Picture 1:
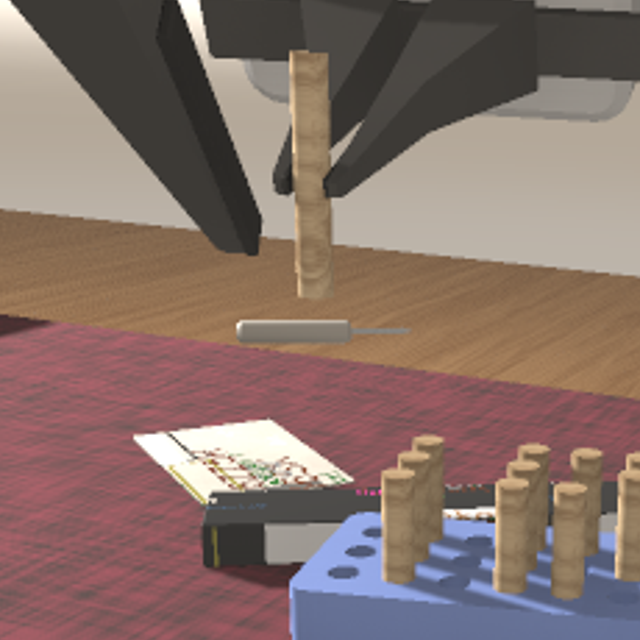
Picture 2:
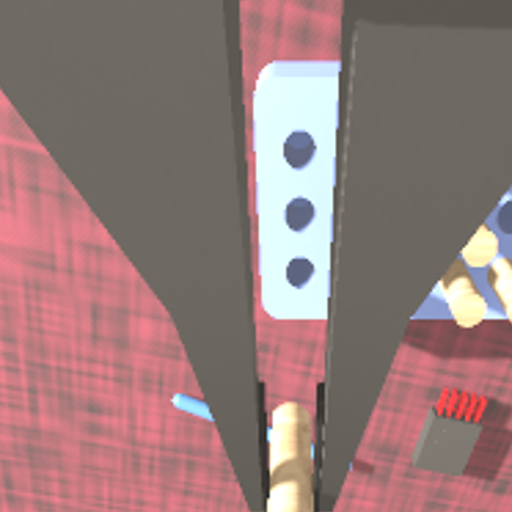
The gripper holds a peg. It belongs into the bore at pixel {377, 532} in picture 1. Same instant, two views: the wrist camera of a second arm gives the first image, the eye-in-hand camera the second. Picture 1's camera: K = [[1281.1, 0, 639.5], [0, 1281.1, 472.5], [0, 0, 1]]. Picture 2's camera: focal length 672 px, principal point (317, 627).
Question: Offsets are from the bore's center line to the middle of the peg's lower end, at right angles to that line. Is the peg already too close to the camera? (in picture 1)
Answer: Yes
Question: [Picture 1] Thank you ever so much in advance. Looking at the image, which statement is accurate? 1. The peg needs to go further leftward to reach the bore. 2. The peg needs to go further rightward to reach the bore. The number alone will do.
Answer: 2
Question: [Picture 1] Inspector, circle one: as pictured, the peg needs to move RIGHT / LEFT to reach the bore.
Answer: Right
